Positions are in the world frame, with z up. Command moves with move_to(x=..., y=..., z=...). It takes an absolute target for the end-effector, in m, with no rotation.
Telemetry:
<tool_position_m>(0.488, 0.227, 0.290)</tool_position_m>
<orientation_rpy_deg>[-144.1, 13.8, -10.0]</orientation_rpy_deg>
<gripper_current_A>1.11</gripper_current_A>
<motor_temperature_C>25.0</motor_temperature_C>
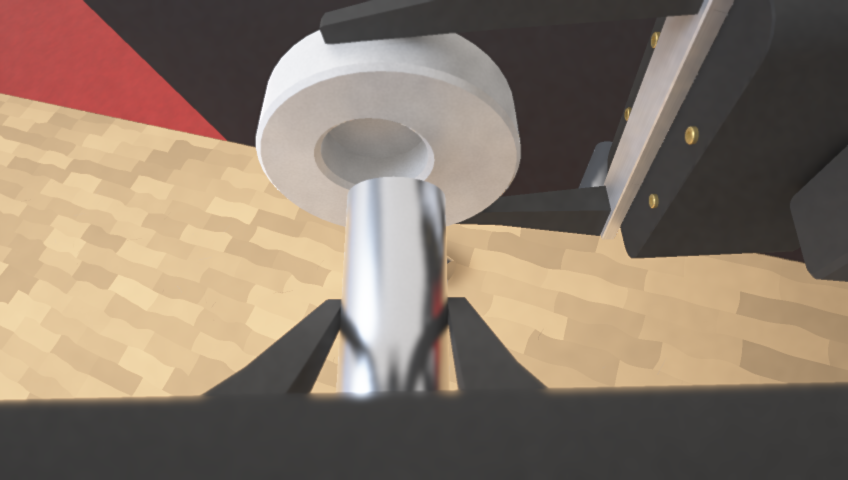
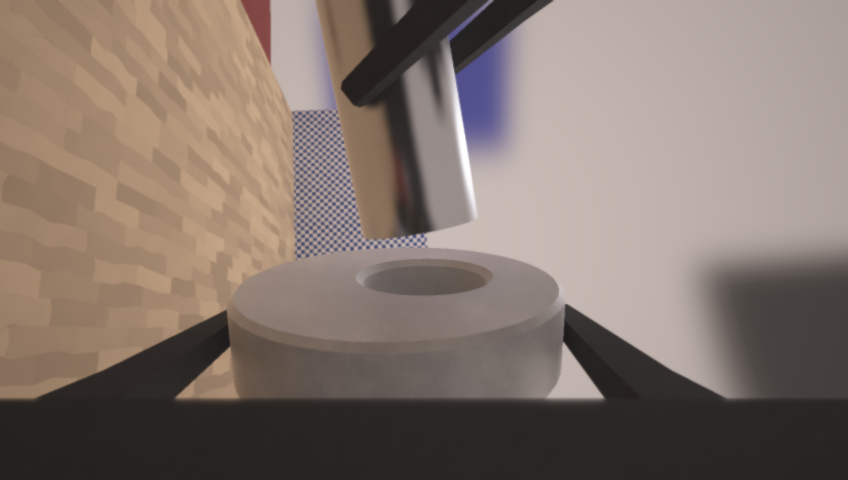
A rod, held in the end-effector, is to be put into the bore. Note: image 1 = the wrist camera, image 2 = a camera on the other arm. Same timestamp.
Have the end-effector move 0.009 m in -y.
move_to(x=0.488, y=0.218, z=0.290)
